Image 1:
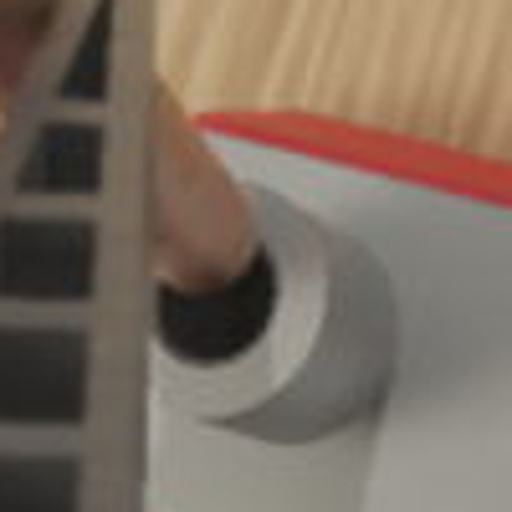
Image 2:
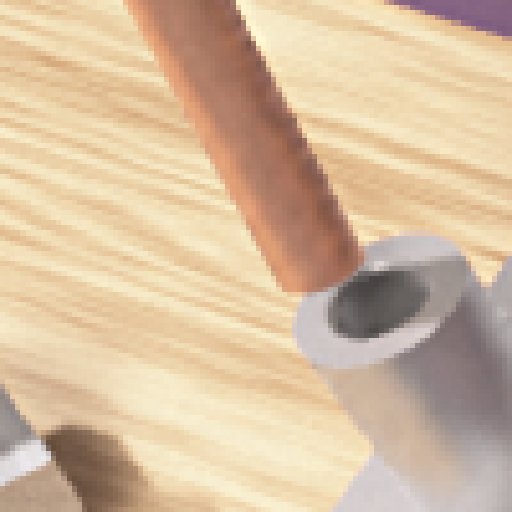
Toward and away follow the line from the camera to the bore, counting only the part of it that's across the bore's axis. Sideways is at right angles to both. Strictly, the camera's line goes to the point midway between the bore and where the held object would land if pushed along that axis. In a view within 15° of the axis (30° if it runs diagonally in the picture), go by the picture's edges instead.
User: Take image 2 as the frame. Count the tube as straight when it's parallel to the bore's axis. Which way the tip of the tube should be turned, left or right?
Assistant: It should be turned to the right.

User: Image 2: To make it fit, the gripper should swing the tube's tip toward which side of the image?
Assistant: Right

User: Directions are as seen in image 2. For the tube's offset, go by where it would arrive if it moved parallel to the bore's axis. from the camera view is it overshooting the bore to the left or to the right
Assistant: to the left

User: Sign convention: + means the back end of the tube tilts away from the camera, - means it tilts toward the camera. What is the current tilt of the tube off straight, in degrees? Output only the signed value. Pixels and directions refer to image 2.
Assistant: +8

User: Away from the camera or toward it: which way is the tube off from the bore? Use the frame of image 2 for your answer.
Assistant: away

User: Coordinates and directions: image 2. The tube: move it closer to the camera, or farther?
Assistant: Closer

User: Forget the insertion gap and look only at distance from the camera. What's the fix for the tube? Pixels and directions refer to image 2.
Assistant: Move it toward the camera.
